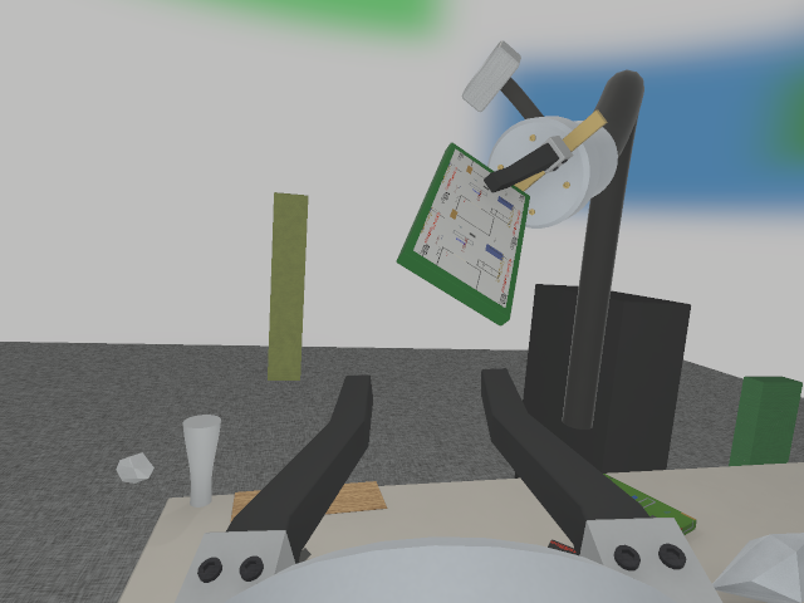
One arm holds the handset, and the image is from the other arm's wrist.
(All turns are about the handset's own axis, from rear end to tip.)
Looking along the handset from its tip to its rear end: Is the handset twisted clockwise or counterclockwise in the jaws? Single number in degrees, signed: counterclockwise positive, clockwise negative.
6.4

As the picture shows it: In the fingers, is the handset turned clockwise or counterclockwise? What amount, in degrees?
Counterclockwise, 6.4 deg

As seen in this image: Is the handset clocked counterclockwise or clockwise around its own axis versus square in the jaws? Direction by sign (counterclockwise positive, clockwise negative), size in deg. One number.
6.4

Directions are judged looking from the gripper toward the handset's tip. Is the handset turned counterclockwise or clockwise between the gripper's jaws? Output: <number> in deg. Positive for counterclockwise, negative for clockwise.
-6.4

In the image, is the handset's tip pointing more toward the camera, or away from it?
Toward
